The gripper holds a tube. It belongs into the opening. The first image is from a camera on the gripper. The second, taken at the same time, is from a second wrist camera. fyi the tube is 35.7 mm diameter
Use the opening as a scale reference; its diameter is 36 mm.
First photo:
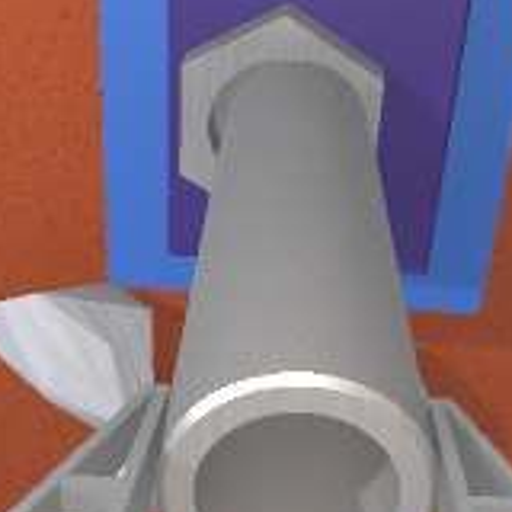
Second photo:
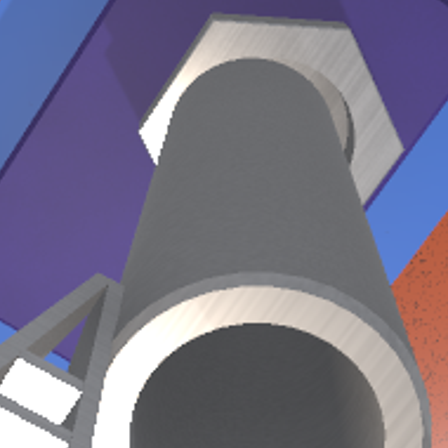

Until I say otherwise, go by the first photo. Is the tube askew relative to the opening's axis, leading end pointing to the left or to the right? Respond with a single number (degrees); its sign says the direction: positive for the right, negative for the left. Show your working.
Leading end at [296, 131]
50 mm back along its center line: [296, 215]
If it were straight, that would be at [288, 222]
The difference has a component of 7.0 px to the right
At about 4.94 px/mm, that's 7.0 / 4.94 = 1.4 mm
Its tail end leans asin(1.4 / 50) = 2° that way, so its leading end points to the left
Answer: -2
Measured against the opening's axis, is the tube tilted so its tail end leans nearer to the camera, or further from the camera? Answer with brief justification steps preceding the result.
Leading end at [296, 131]
50 mm back along its center line: [296, 215]
If it were straight, that would be at [288, 222]
The difference has a component of 7.1 px nearer to the camera
At about 4.43 px/mm, that's 7.1 / 4.43 = 1.6 mm
Its tail end leans asin(1.6 / 50) = 2° that way, so its leading end points further from the camera
Answer: nearer
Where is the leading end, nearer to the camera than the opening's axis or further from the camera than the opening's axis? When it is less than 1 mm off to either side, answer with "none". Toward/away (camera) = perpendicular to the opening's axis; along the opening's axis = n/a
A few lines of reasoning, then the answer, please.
The first photo: leading end at [296, 131], opening at [278, 130]
The second photo: leading end at [251, 142], opening at [272, 141]
Let g be the gap along the axis, d the offset away from the first photo's camera, and s the offset to the right in the first photo
s ≈ 4.4 mm
In the first photo it looks -0.3 mm out along the axis: 0.37 g + 0.93 d - 0.02 s = -0.3
In the second photo it looks -1.1 mm out along the axis: 0.23 g - 0.59 d - 0.77 s = -1.1
Solving: g = 4.6 mm, d = -2.1 mm
Answer: nearer
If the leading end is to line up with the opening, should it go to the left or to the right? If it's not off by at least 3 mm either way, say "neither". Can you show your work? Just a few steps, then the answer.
Leading end at [296, 131], opening at [278, 130]
Gap along the axis ≈ 4.7 mm
Pushed straight in, it lands at [297, 124]
Its miss has a component of 17.4 px to the right
Scale that way ≈ 3.96 px/mm
Offset = 17.4 / 3.96 = 4.4 mm
Answer: left
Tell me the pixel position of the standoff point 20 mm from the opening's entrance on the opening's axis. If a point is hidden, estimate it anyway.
[274, 161]
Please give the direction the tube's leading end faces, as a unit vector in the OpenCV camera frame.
[0.01, -0.48, 0.87]
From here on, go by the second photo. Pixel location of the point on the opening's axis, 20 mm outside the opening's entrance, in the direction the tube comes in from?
[278, 163]
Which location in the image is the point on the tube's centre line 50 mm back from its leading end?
[252, 208]
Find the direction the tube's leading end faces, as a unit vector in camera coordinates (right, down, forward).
[0.01, -0.30, 0.95]
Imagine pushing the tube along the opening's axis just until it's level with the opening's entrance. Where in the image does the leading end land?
[250, 137]
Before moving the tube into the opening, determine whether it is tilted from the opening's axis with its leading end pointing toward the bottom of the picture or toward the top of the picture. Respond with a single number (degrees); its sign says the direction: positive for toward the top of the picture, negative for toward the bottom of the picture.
1
